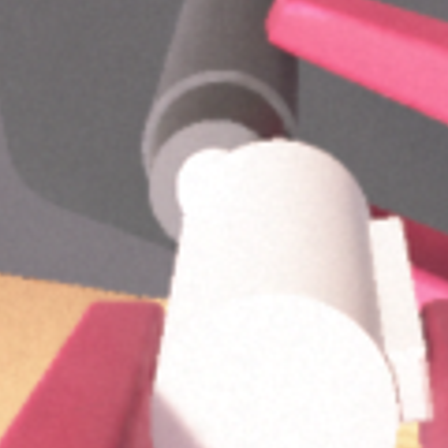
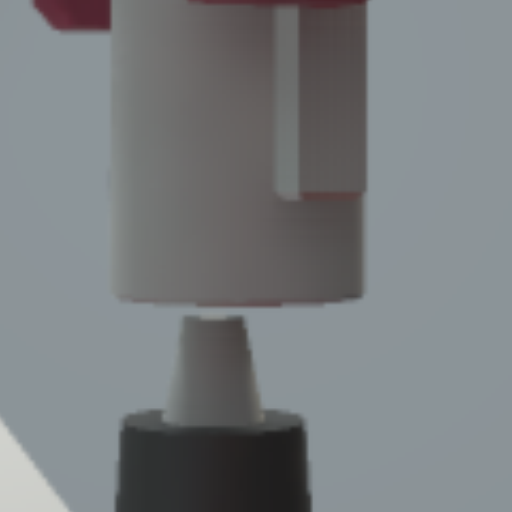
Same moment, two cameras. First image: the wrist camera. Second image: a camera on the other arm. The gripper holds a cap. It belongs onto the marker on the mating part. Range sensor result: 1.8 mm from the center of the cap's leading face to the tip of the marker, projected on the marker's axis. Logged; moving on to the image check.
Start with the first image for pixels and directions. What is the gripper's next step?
Move the cap 5.7 mm to the left. Then push it straight on.
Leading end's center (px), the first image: (278, 233)
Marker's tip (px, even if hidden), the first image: (211, 214)
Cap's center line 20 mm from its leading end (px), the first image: (275, 342)
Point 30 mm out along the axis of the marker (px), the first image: (186, 386)
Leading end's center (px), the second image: (237, 296)
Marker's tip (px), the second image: (213, 317)
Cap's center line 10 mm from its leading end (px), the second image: (237, 133)
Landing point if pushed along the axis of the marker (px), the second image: (237, 325)
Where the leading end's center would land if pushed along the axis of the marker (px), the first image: (278, 225)
